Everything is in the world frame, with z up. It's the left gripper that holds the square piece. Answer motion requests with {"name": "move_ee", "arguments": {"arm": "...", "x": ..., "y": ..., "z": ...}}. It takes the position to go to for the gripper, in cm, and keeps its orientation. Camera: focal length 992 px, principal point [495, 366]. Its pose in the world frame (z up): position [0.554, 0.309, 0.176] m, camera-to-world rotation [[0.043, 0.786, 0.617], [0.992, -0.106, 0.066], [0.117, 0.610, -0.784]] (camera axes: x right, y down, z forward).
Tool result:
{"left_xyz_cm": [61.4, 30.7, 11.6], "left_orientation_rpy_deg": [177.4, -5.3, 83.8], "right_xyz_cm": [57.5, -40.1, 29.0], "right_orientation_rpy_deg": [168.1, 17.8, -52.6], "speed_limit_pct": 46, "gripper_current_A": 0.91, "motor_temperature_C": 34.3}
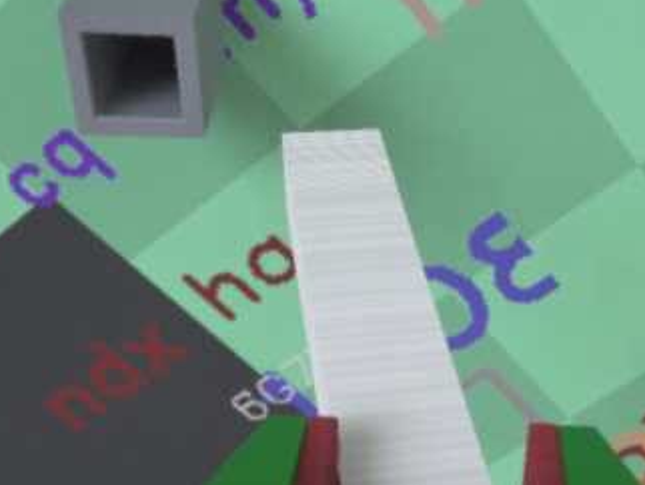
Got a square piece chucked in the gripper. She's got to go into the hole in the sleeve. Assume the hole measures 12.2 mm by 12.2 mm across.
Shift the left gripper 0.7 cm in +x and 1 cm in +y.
{"name": "move_ee", "arguments": {"arm": "left", "x": 62.1, "y": 31.7, "z": 11.6}}

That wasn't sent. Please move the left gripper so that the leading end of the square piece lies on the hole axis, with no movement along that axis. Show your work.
Now at [61.4, 30.7, 11.6]
Move by [-0.4, -2.8, 0.0]
x: 61.4 - 0.4 = 61.0
y: 30.7 - 2.8 = 27.9
z: 11.6 + 0.0 = 11.6
=> {"name": "move_ee", "arguments": {"arm": "left", "x": 61.0, "y": 27.9, "z": 11.6}}
